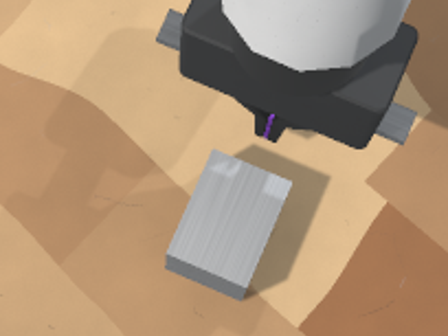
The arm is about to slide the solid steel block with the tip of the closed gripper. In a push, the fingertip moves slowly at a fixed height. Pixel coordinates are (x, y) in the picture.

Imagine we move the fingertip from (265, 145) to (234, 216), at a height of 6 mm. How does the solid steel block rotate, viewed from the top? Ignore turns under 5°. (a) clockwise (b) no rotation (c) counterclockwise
b
